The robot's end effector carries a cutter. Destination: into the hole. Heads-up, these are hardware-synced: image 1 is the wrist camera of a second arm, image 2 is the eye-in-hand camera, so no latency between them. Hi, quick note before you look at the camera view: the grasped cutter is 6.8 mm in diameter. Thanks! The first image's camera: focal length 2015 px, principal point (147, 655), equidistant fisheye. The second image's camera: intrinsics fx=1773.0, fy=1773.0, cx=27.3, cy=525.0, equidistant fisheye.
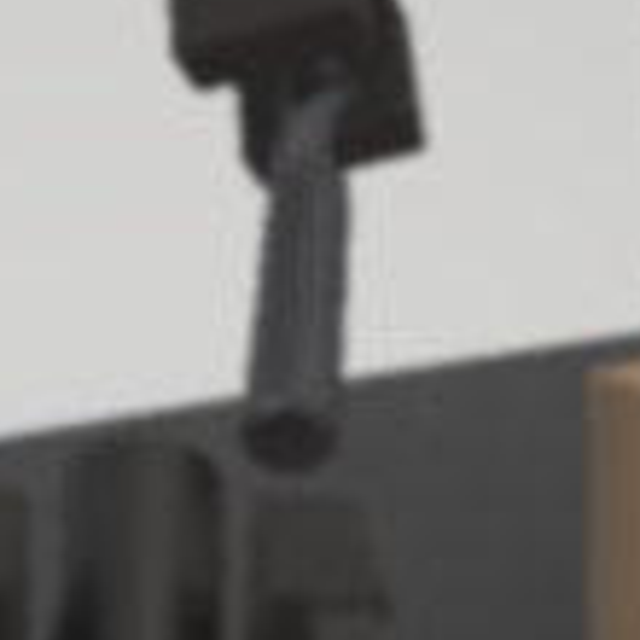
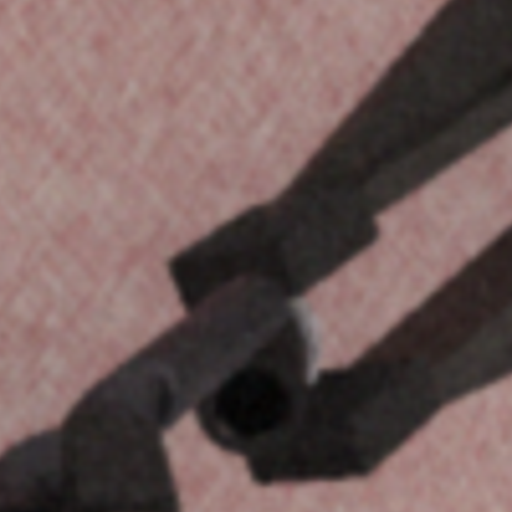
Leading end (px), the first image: (288, 441)
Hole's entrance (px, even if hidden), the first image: (140, 487)
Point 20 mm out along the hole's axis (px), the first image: (145, 269)
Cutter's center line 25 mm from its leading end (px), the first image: (305, 243)
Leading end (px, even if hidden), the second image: (256, 305)
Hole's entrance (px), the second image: (249, 404)
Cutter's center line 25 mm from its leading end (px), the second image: (167, 378)
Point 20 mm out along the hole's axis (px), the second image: (239, 475)
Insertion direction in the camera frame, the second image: [0.16, -0.38, 0.91]
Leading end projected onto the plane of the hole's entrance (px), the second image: (256, 302)
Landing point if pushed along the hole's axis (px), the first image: (289, 452)
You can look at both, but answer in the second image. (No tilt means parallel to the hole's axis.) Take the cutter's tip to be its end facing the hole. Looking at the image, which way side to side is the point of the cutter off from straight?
Right
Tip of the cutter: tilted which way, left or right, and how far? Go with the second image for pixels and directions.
15° to the right
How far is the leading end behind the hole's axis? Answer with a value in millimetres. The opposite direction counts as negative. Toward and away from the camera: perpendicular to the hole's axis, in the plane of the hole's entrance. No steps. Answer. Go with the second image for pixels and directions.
-10.5
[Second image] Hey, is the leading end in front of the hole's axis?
Yes
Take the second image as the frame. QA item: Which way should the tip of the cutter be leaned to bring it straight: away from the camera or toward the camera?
The tip should be leaned 2° away from the camera.
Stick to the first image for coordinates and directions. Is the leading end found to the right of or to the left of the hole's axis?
Right
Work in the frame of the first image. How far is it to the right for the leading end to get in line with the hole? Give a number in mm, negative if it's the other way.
-9.8
